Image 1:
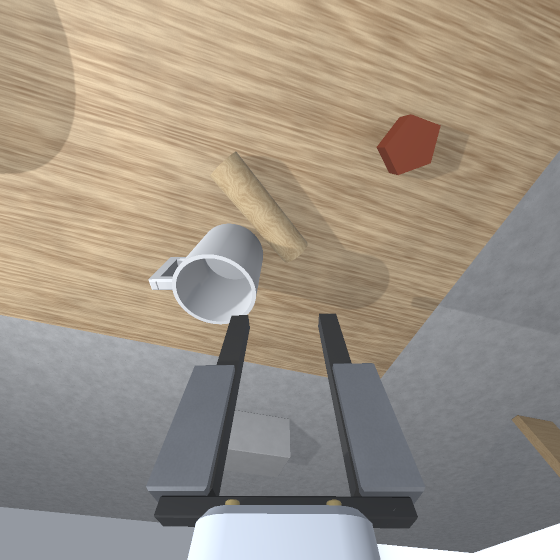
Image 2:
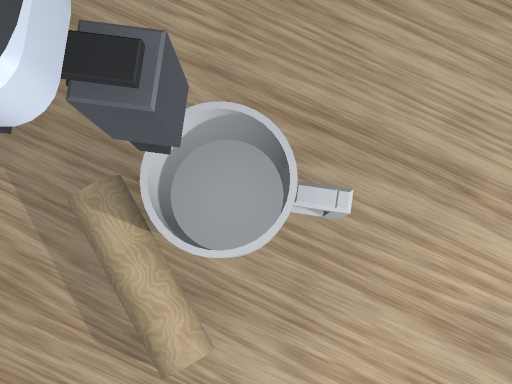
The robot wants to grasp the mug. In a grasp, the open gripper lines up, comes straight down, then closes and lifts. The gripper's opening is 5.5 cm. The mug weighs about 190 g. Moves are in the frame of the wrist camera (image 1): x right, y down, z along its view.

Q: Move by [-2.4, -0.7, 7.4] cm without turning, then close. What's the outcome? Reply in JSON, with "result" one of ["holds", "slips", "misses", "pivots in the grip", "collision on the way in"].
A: {"result": "collision on the way in"}

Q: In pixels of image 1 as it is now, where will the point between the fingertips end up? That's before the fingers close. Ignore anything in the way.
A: [261, 301]

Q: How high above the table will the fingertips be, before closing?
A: 4.0 cm

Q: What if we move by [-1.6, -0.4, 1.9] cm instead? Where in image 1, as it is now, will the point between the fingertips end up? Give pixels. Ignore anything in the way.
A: [265, 311]

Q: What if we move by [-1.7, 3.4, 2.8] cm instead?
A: [264, 350]

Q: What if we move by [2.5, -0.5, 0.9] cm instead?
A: [313, 311]

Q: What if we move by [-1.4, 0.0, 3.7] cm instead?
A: [268, 312]

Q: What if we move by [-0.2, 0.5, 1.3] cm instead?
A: [281, 322]

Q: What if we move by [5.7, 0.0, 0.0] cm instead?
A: [354, 319]

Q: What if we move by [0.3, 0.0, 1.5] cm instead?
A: [286, 316]

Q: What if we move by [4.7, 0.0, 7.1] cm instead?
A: [324, 308]
